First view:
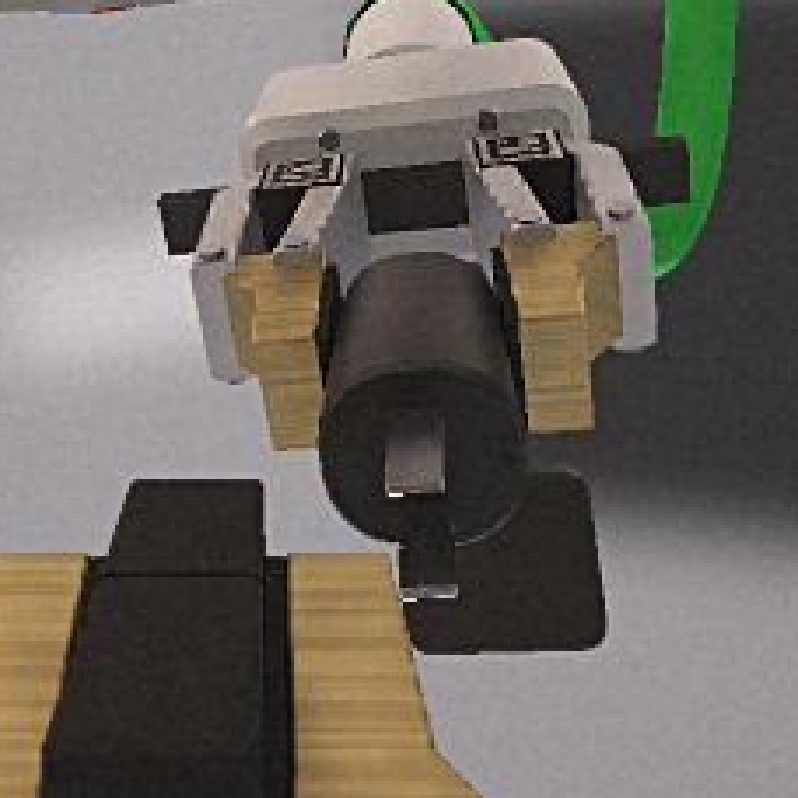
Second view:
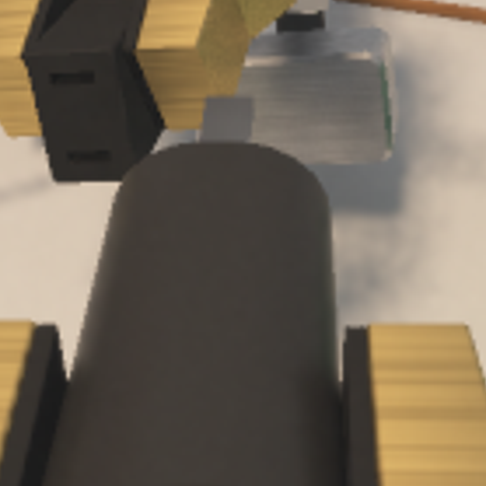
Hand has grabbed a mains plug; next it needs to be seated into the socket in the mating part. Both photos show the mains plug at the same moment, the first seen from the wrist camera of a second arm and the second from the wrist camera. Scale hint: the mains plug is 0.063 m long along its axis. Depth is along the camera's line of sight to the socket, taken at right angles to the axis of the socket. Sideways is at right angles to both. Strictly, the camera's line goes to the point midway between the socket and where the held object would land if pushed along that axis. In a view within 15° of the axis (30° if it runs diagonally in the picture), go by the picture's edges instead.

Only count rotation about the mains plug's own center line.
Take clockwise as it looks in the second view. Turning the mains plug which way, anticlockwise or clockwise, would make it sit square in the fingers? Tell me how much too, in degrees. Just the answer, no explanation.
0°
